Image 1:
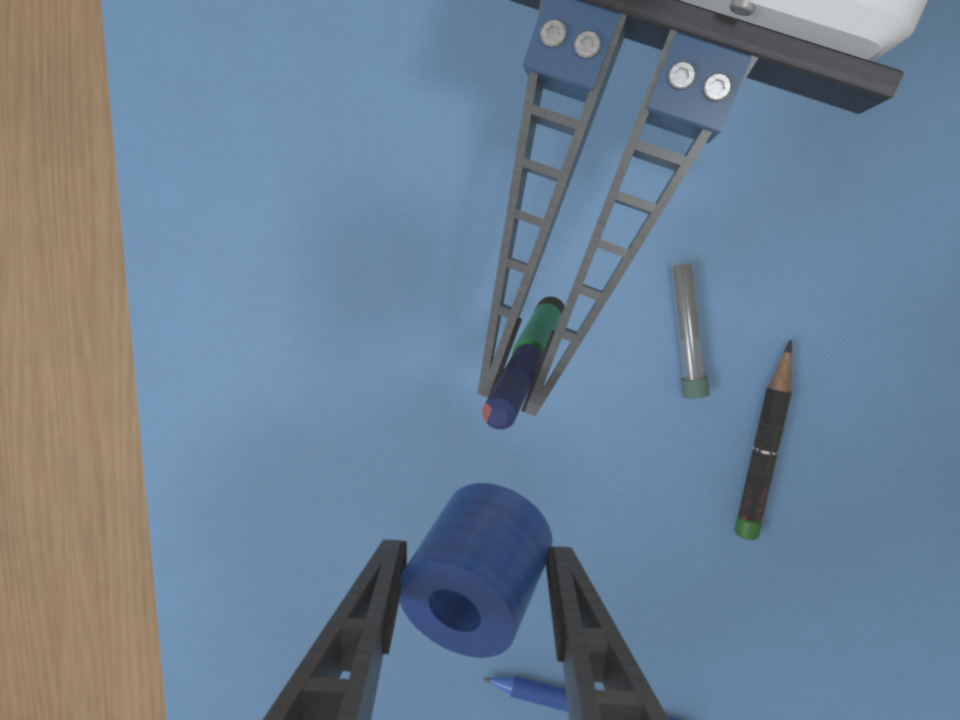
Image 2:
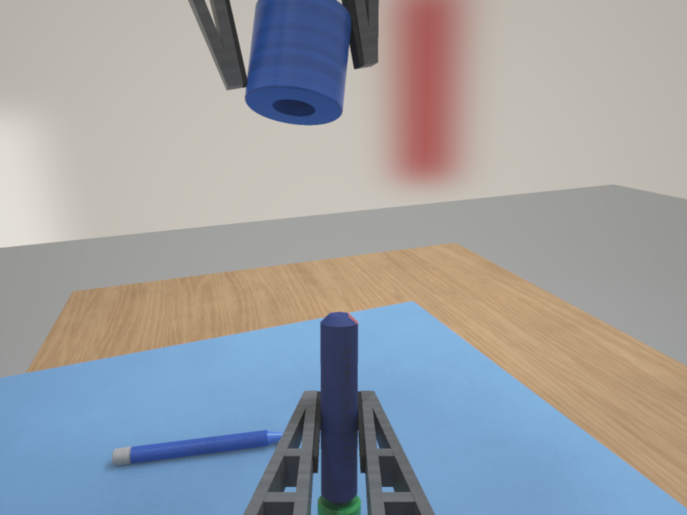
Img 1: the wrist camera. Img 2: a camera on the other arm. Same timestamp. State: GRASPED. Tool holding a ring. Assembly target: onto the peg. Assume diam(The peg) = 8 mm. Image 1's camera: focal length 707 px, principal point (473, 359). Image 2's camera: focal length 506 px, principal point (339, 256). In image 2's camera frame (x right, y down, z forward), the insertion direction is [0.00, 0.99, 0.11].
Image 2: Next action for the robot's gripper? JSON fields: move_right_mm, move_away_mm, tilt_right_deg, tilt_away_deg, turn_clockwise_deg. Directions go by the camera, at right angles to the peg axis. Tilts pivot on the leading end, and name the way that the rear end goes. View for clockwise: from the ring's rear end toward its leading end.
{"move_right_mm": 9.1, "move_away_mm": 1.9, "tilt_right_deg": -6, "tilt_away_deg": -11, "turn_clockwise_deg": 0}
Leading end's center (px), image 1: (498, 527)
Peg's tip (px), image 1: (497, 417)
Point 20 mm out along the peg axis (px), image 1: (476, 458)
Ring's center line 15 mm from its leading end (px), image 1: (464, 592)
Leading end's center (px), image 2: (293, 108)
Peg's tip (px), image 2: (339, 314)
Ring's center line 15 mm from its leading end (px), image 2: (301, 36)
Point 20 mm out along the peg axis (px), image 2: (339, 219)
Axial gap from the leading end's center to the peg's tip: 42 mm
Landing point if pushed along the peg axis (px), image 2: (295, 316)
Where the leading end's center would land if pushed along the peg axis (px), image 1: (537, 423)
